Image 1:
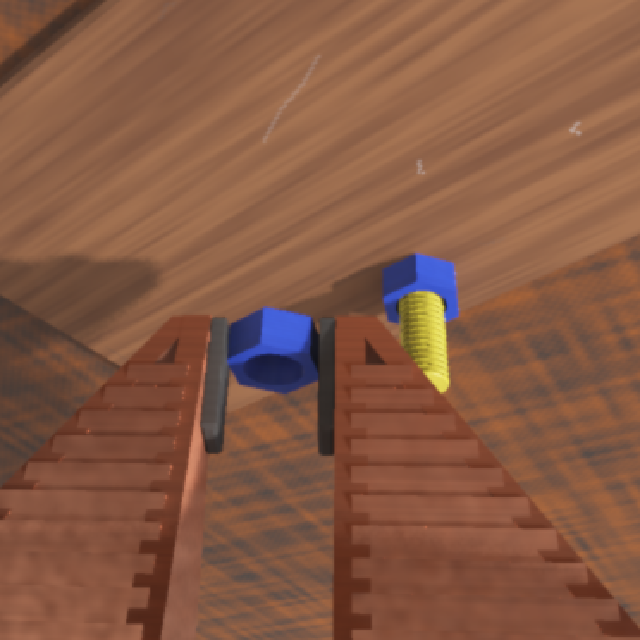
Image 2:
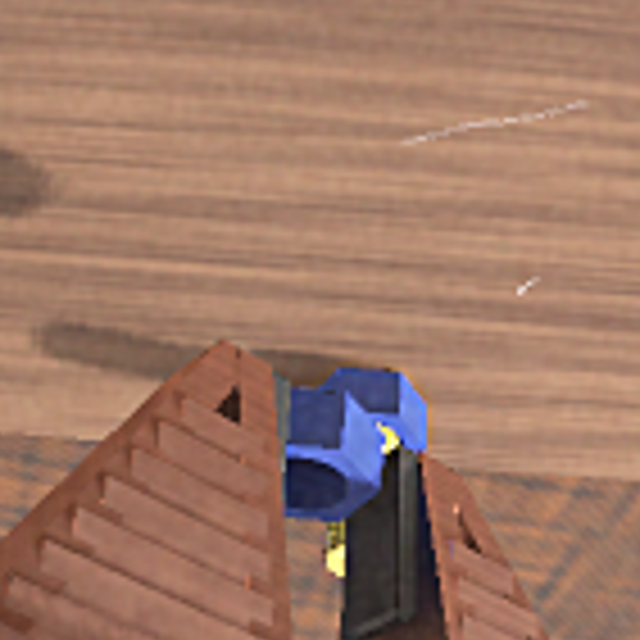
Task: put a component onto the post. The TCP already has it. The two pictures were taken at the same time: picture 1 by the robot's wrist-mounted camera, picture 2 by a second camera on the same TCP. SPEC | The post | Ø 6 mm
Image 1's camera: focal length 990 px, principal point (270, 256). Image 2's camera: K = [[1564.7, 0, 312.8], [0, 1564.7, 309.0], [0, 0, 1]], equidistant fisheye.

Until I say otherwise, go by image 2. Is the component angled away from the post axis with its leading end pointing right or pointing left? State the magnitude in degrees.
Right, 3.1°
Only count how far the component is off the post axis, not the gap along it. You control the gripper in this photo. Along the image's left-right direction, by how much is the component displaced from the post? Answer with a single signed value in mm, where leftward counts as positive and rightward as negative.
+4 mm
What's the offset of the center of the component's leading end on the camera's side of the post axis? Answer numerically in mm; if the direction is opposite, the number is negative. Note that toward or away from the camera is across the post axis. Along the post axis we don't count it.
23
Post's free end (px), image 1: (425, 385)
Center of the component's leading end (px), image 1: (276, 331)
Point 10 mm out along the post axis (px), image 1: (429, 456)
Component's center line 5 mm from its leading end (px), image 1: (273, 369)
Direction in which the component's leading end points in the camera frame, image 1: [0.07, -0.80, 0.60]
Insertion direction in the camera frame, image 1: [0.05, -0.76, 0.64]
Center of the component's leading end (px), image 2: (310, 425)
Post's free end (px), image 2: (358, 563)
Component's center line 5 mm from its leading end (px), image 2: (301, 482)
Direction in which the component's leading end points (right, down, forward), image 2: [0.12, -0.77, 0.63]
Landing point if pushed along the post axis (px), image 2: (312, 400)
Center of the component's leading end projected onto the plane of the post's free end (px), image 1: (277, 315)
